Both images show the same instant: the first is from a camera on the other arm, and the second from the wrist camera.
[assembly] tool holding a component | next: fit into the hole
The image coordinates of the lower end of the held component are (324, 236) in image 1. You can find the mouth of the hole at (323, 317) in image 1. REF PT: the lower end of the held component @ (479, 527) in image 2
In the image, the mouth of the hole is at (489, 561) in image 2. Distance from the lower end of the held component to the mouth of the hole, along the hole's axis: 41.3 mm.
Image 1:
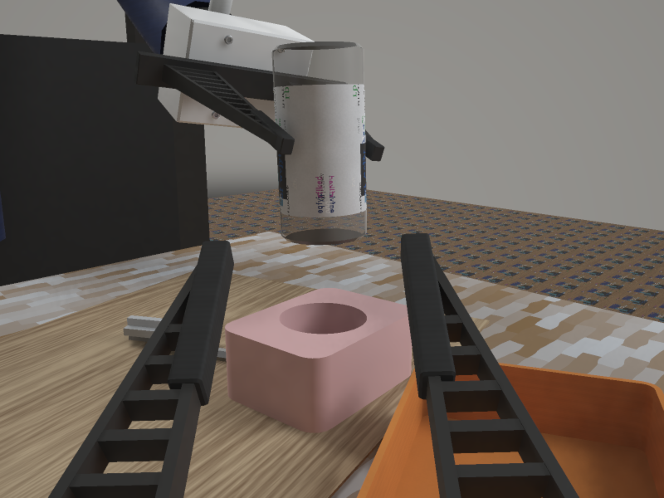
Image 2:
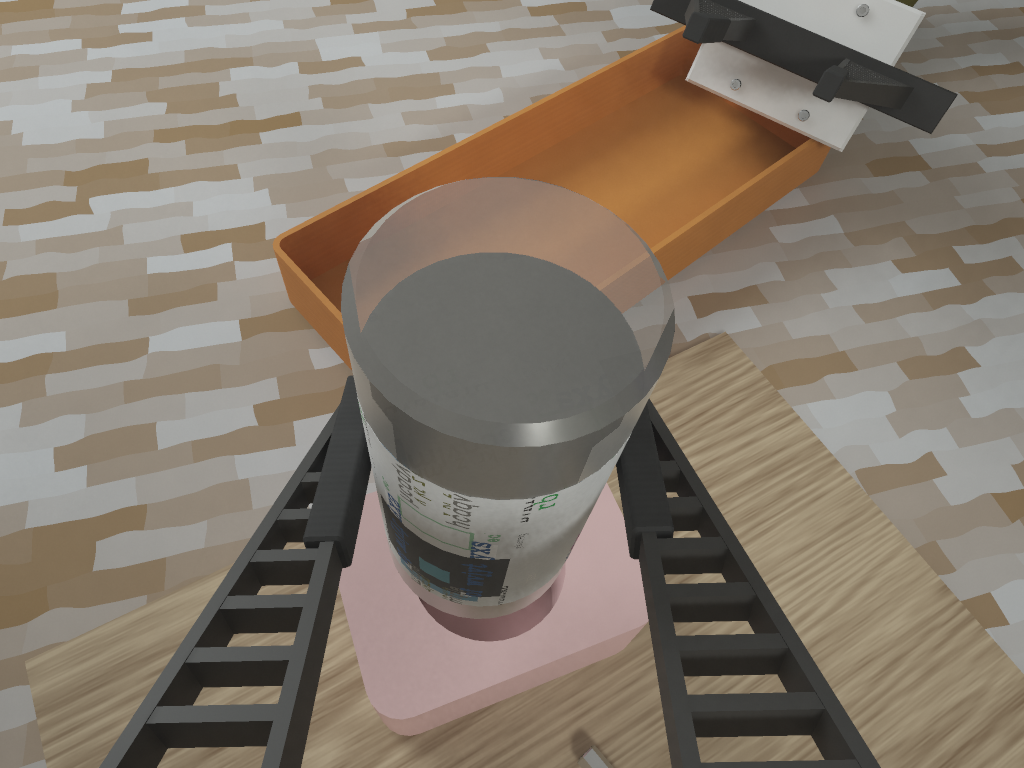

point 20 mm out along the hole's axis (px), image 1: (323, 280)
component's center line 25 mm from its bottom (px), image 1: (322, 187)
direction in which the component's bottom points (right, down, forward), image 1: [0.03, 0.97, 0.23]
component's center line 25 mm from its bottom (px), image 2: (485, 487)
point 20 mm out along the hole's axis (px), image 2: (491, 537)
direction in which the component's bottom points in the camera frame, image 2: [-0.08, 0.51, 0.86]
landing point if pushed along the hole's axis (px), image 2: (475, 579)
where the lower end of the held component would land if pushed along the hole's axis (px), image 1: (324, 312)

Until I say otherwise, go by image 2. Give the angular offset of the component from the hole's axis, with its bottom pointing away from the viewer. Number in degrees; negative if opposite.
2

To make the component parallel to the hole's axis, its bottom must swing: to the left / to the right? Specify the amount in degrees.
1 degree right

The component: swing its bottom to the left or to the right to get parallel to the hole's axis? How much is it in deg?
1 degree right

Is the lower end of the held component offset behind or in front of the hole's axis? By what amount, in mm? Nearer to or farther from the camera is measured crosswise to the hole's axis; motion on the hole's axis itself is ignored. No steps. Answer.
5.6 mm in front

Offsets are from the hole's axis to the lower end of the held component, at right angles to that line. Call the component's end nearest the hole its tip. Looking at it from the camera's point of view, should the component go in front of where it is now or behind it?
behind

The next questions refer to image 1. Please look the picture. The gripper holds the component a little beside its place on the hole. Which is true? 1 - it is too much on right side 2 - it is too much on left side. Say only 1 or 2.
1

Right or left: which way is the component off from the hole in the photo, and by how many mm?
Right, 0.6 mm

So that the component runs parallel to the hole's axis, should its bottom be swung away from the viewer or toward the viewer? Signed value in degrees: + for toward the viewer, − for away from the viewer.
-1

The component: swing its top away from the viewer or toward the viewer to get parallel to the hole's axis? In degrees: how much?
1 degree toward
